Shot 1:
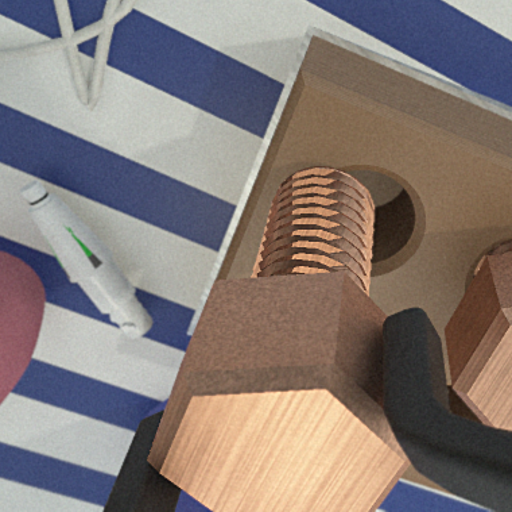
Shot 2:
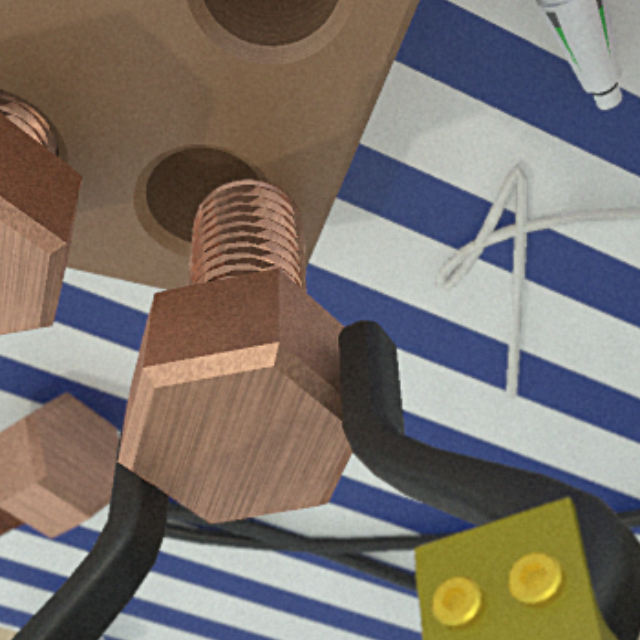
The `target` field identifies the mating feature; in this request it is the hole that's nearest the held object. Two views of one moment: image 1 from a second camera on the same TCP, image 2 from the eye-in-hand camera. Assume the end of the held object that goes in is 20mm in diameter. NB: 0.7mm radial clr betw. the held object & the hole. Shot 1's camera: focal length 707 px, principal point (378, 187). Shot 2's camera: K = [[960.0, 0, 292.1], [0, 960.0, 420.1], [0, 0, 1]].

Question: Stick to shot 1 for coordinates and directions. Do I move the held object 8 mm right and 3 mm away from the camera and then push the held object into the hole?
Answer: No. Tilt the held object's back end 7.3° towards the camera, pivoting on its tip. Then make that move, and slide it straight in.

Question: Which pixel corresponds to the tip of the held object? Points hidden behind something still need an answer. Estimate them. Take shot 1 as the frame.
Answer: (323, 207)

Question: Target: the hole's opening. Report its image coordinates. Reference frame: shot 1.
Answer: (362, 223)

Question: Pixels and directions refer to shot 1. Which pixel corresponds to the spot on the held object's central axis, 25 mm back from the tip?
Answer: (309, 292)

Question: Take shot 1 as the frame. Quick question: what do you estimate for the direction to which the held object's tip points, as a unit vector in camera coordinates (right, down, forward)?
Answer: [0.03, -0.54, 0.84]

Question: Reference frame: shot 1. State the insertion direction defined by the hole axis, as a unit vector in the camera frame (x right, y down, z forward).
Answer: [0.00, -0.43, 0.90]

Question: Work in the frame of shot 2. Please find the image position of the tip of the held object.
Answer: (248, 225)

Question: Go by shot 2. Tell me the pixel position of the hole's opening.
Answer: (204, 205)

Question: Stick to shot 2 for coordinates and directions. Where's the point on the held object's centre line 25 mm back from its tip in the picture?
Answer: (246, 307)

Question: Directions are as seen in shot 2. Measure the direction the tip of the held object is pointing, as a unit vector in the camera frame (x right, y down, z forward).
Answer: [-0.01, -0.68, 0.73]

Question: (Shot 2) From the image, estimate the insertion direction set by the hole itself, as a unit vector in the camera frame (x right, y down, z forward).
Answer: [0.00, -0.77, 0.64]

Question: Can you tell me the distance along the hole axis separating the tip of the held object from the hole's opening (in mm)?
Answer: 1

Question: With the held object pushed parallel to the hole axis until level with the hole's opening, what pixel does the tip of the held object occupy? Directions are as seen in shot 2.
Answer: (249, 220)

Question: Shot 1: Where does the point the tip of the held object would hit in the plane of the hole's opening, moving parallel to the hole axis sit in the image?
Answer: (324, 204)

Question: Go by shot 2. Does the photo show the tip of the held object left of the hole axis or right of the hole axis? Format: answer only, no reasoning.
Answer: right

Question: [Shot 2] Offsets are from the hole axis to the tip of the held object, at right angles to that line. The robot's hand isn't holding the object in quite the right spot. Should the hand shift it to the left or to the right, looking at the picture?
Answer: It should shift it to the left.
